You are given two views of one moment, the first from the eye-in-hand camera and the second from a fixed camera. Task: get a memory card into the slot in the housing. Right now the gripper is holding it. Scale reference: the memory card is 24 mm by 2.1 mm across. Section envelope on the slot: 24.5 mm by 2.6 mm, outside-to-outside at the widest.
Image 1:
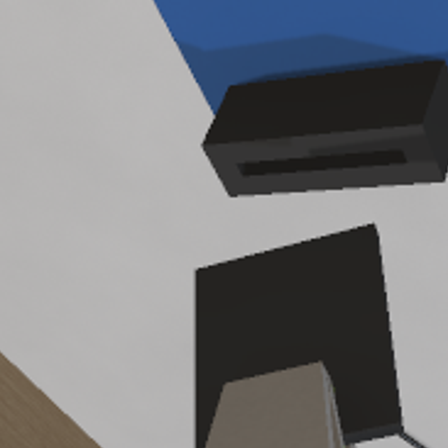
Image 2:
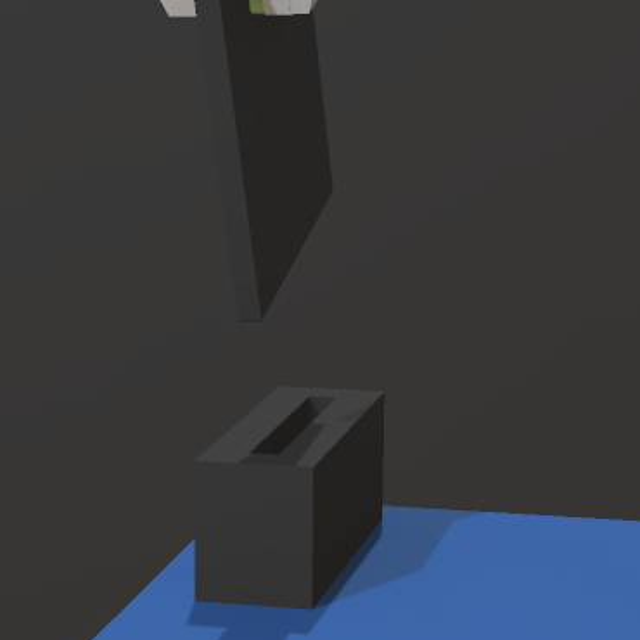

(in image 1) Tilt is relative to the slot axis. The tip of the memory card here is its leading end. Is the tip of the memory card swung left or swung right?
It's swung left.

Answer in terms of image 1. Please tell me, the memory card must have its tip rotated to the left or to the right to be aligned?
To the right.

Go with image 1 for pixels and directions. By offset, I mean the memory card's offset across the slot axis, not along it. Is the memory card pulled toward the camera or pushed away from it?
pushed

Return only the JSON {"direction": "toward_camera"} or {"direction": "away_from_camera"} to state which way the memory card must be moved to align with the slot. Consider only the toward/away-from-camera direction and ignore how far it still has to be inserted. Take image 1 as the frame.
{"direction": "toward_camera"}

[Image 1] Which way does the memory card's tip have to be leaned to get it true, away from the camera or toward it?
Toward

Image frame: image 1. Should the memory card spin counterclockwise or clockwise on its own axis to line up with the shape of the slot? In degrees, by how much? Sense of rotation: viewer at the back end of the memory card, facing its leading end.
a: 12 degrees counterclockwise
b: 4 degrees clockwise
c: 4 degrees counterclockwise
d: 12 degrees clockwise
c

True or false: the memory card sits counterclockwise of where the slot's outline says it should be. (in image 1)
False.
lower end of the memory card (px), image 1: (285, 250)
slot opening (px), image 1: (318, 163)
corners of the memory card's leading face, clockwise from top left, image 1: (194, 268), (374, 221), (378, 232), (200, 278)
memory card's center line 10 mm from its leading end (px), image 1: (288, 307)
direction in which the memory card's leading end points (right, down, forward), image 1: [0.03, -0.76, 0.65]
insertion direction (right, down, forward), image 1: [0.35, -0.78, 0.51]
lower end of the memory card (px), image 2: (287, 255)
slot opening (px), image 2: (294, 424)
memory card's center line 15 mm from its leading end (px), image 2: (268, 99)
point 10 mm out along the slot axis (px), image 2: (295, 313)
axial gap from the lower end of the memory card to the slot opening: 15.1 mm
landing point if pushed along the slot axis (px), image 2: (286, 422)
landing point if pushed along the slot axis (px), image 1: (317, 168)

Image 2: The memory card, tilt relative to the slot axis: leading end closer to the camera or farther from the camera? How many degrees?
19 degrees farther

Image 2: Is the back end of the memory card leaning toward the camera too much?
Yes
